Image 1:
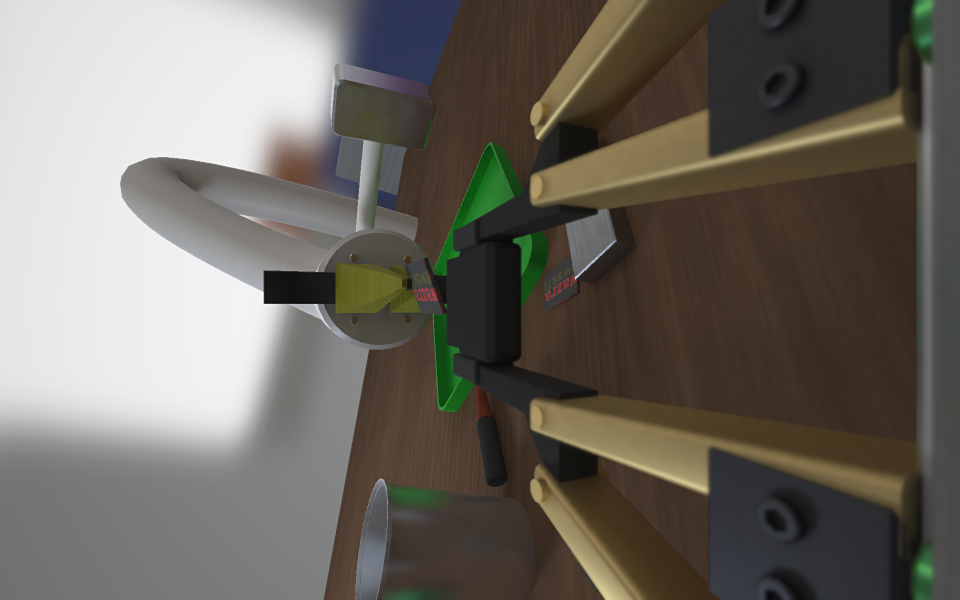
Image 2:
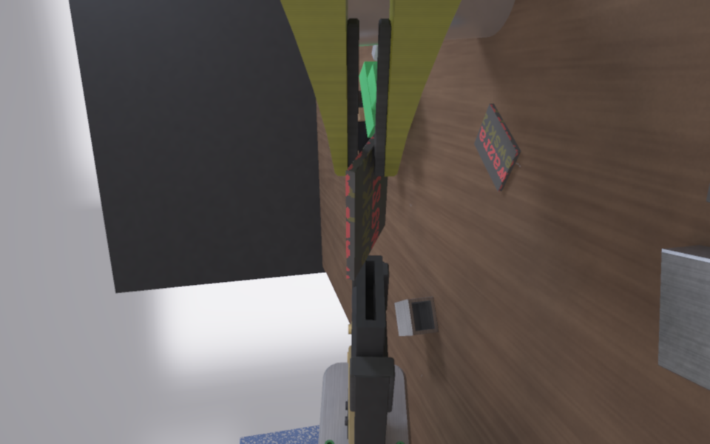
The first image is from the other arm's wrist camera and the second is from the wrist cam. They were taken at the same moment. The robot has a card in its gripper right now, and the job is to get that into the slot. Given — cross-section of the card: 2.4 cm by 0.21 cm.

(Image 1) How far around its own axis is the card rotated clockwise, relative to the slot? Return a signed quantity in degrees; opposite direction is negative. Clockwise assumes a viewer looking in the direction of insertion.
21

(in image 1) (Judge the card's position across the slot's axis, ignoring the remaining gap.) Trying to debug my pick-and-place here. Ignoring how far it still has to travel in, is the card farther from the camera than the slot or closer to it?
Closer

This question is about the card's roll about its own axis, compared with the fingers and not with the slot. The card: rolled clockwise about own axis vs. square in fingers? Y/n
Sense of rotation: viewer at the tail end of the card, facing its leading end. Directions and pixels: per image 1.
Yes
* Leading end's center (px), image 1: (435, 286)
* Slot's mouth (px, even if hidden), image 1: (457, 302)
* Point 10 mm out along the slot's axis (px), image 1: (447, 302)
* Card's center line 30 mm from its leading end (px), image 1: (415, 288)
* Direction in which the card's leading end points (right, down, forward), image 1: [0.41, 0.00, -0.91]
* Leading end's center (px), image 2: (367, 250)
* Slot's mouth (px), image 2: (370, 288)
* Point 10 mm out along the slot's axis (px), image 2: (371, 264)
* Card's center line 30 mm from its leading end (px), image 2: (369, 152)
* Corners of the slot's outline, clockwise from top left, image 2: (365, 260), (374, 260), (376, 320), (365, 320)
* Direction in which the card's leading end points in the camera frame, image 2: [0.00, 0.78, 0.62]
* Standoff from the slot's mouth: 21 mm
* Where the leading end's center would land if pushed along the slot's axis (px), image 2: (365, 304)
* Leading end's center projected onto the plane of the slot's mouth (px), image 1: (453, 284)

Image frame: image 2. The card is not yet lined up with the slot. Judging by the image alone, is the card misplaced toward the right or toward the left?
Toward the left

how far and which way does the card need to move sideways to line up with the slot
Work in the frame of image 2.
1 mm right

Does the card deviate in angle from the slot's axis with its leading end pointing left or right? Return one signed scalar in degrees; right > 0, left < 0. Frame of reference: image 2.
0
